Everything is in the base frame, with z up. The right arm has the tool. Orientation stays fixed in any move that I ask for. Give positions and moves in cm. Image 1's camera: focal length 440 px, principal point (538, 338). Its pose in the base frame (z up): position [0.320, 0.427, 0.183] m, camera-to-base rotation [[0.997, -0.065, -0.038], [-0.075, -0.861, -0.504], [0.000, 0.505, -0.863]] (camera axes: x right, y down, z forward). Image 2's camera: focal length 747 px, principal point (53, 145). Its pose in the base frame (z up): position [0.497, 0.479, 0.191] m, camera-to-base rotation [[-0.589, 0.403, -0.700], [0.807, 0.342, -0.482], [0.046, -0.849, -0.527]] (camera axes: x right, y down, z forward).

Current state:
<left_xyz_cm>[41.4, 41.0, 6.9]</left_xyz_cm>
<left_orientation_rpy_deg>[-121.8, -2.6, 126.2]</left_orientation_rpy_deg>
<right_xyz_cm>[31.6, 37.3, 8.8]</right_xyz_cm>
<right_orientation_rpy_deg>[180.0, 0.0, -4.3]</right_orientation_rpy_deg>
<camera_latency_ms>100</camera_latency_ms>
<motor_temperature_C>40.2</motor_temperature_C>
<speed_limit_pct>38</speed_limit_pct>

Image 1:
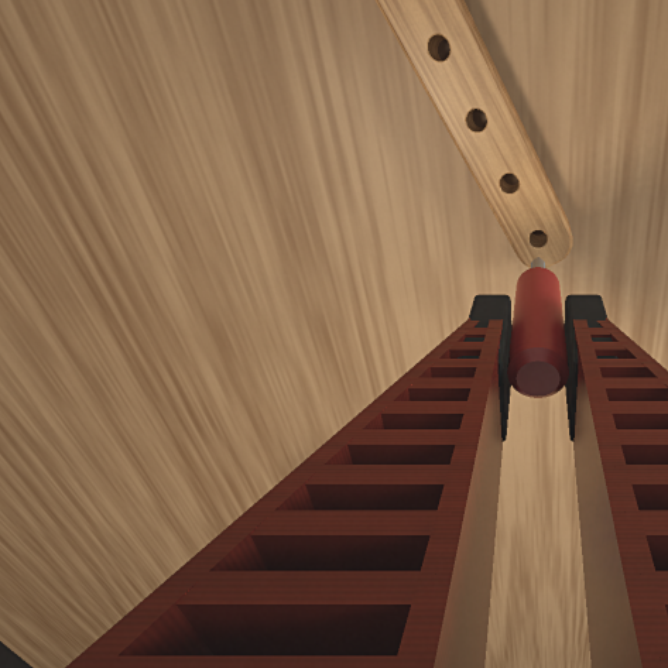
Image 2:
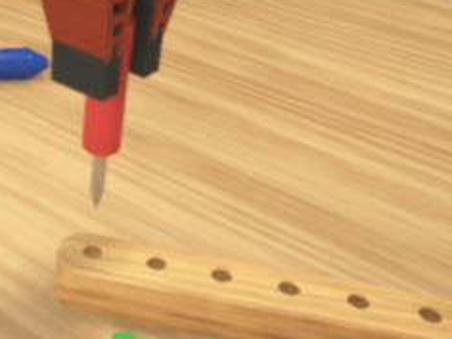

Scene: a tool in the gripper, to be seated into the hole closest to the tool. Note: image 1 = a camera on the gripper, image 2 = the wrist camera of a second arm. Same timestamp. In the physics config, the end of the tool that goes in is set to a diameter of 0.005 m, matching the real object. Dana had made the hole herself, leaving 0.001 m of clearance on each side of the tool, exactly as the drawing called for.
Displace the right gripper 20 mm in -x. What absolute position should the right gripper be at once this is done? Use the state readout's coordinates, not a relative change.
[29.6, 37.3, 8.8]
